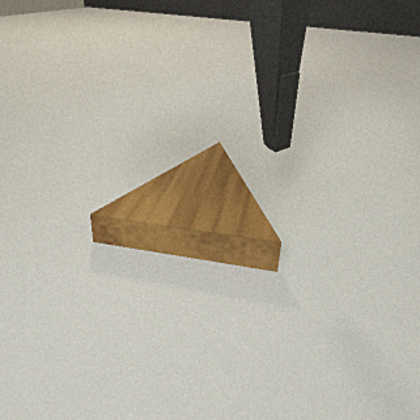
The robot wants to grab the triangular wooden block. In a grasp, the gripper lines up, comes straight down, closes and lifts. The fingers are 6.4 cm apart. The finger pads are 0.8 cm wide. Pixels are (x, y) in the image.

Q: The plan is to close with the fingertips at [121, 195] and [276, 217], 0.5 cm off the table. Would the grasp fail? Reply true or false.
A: false
